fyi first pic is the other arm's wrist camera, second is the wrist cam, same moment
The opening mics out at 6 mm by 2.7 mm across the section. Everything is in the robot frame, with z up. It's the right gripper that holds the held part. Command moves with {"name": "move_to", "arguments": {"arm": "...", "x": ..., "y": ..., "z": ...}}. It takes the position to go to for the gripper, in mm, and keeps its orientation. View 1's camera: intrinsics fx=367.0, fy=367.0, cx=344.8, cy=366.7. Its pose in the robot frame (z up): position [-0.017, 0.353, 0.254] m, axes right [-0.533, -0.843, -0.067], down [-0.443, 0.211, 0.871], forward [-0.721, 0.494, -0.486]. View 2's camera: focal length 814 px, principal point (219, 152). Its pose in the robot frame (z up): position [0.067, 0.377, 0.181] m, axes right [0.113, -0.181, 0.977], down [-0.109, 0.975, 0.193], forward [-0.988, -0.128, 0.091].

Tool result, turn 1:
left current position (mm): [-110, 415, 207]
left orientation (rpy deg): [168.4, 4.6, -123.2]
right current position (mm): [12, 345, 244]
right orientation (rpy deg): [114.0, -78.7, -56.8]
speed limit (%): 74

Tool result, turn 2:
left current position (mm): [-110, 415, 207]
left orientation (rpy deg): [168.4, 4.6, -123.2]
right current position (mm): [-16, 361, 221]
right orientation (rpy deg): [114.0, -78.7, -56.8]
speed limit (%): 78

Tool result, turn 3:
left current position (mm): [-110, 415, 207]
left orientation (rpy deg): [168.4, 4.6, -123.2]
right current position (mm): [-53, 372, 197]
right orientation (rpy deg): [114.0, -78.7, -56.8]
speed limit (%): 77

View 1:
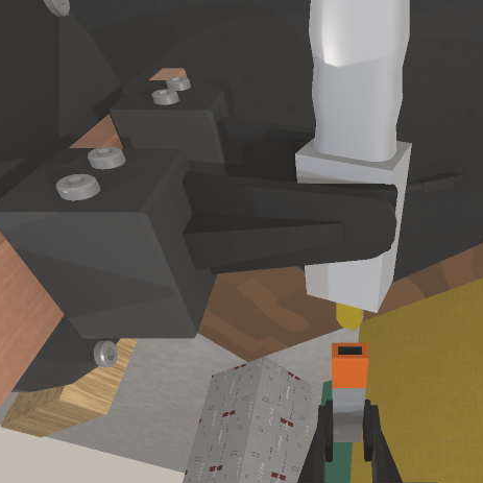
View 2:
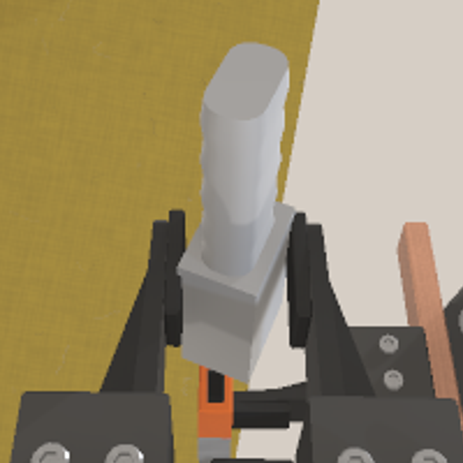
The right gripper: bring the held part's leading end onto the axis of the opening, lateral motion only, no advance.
{"name": "move_to", "arguments": {"arm": "right", "x": -54, "y": 372, "z": 194}}
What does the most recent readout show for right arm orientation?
[114.0, -78.7, -56.8]
